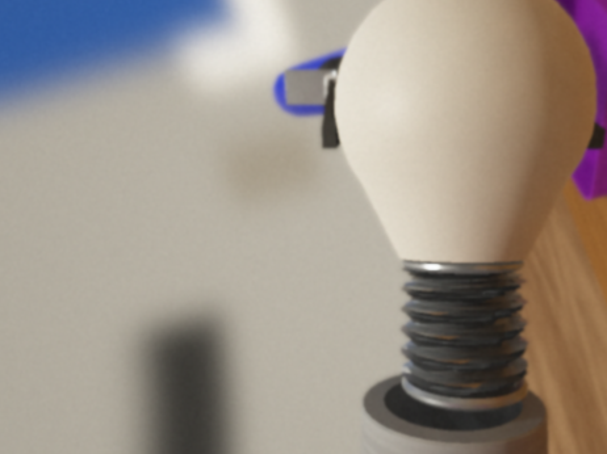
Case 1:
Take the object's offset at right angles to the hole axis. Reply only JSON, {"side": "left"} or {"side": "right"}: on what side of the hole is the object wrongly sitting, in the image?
{"side": "right"}
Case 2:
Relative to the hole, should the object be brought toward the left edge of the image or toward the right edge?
It should be brought toward the left edge.
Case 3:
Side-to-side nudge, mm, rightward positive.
-2.4 mm
